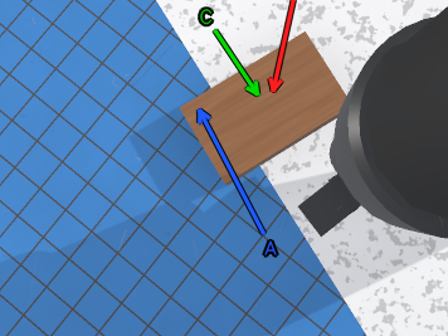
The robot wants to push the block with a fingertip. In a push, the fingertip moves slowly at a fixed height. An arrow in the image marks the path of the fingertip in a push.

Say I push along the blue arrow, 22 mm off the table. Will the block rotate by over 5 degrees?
Yes
